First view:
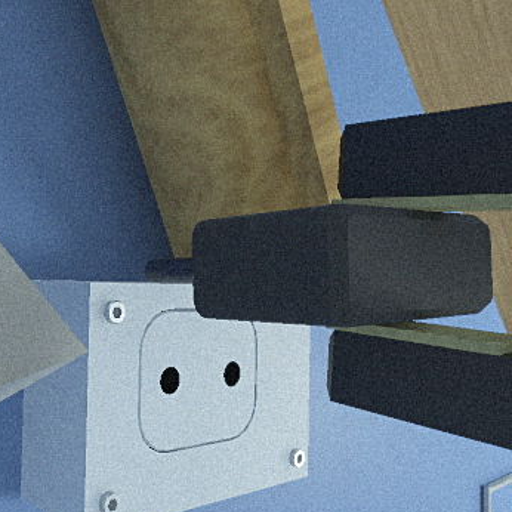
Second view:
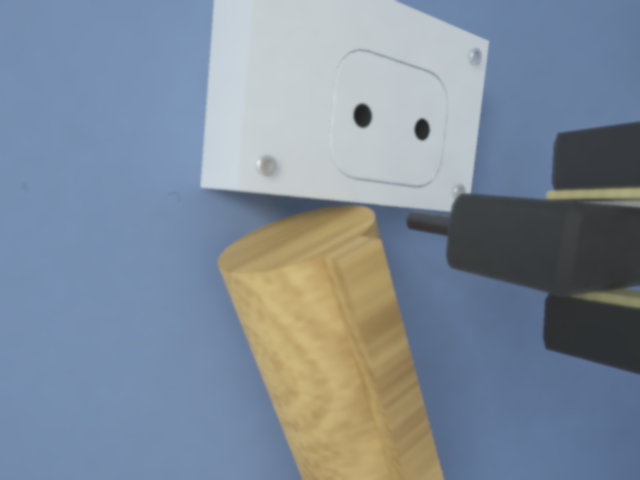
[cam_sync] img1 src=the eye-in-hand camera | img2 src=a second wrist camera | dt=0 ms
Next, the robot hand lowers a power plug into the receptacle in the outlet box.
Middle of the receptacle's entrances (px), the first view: [202, 377]
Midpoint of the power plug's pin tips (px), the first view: [189, 270]
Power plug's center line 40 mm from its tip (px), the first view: [411, 264]
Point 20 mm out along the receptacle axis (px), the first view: [287, 394]
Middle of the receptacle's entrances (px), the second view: [393, 123]
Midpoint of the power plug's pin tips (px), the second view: [439, 221]
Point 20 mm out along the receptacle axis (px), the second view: [460, 113]
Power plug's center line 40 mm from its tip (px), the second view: [616, 247]
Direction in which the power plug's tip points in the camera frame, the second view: [-0.56, -0.15, 0.82]
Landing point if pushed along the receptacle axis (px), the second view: [419, 218]
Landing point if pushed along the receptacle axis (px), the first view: [163, 270]

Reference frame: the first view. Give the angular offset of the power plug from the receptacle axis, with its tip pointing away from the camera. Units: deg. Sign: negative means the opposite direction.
1

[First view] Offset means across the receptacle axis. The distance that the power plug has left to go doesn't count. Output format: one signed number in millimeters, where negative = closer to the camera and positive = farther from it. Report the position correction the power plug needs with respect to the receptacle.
14.3

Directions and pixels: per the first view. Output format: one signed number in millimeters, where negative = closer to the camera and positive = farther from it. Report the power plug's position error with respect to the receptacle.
-14.3

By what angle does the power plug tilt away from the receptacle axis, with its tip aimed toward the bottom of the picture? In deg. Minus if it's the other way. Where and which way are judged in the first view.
1

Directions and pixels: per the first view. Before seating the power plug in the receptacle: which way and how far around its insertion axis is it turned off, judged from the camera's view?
counterclockwise 2°
